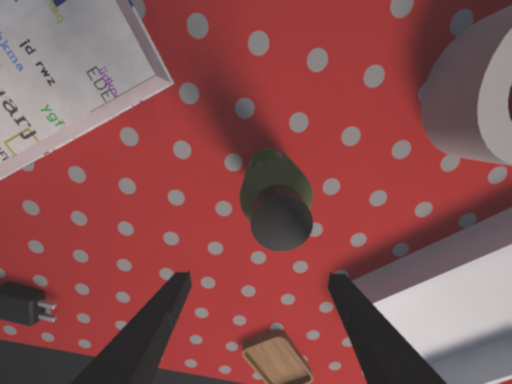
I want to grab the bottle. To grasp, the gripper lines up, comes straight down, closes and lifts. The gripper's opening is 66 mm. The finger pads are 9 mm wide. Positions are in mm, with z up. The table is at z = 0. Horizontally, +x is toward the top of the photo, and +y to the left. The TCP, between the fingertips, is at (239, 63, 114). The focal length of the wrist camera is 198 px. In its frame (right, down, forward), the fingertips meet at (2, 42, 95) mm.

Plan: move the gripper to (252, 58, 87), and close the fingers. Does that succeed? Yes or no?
No

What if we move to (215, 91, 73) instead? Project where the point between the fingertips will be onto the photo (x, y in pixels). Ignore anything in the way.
(220, 264)

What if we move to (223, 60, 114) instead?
(263, 304)

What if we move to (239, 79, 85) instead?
(233, 245)

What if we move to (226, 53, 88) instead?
(275, 265)

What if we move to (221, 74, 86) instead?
(242, 269)

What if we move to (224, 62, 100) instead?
(261, 282)

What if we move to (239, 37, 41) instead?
(290, 214)
